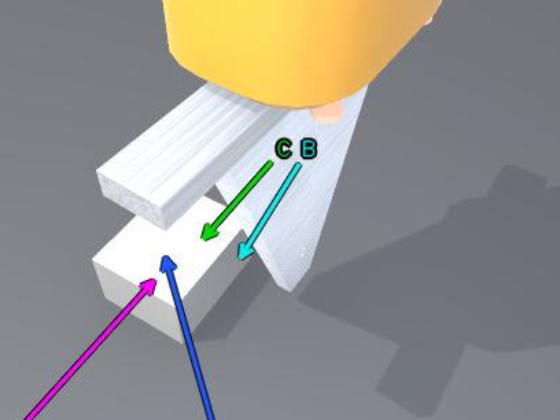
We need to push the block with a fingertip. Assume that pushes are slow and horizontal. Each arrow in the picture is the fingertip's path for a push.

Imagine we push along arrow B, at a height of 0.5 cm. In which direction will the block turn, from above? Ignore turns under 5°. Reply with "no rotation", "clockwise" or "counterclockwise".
clockwise
